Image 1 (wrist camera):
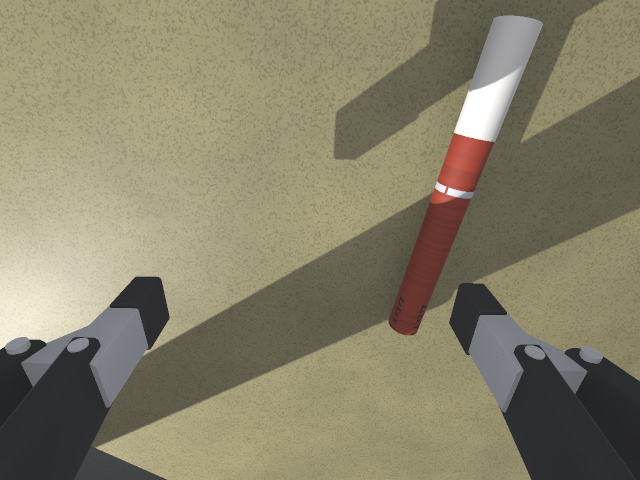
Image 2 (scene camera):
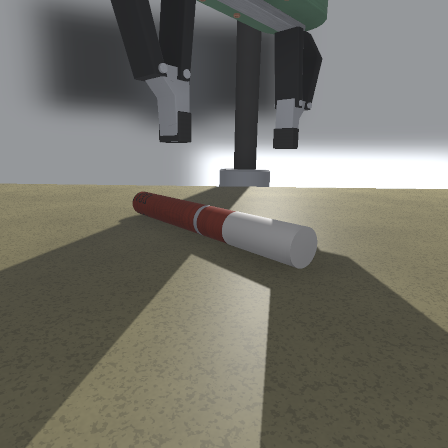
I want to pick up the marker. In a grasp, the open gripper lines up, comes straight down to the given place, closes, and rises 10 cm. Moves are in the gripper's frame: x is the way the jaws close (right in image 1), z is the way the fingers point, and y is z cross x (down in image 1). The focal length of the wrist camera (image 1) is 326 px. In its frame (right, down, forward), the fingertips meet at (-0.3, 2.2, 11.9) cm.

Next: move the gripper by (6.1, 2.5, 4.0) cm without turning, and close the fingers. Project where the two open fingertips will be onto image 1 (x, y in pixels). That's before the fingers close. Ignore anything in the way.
(327, 292) and (530, 296)

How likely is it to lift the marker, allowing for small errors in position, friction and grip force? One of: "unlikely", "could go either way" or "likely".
likely
